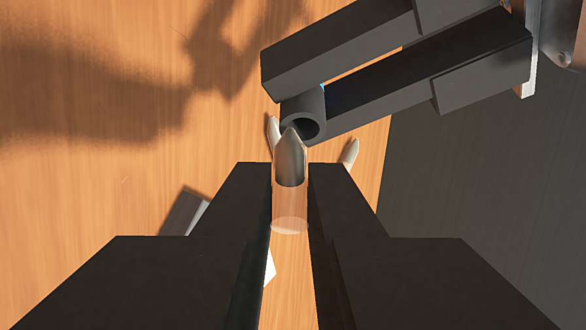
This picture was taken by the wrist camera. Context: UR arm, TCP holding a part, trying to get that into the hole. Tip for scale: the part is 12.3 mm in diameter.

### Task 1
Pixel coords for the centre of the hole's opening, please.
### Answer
(302, 129)

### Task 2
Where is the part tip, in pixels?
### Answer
(290, 129)

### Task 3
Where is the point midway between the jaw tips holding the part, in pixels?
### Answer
(289, 193)

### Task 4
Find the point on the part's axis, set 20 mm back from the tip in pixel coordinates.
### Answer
(289, 169)

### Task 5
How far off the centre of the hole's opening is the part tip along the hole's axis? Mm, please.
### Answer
0 mm

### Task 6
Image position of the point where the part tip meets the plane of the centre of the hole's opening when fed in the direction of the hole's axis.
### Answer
(290, 129)

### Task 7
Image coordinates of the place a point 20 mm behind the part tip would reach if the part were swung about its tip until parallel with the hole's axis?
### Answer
(289, 170)

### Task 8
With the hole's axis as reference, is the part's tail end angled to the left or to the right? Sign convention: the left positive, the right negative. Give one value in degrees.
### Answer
-1

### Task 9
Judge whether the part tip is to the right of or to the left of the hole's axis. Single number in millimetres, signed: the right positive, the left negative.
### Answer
-5

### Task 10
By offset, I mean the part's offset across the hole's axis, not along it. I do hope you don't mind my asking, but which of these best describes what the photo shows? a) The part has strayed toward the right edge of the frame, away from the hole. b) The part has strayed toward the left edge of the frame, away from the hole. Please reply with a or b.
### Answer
b

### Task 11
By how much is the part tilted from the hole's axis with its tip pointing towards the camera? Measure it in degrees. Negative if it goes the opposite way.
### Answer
-1
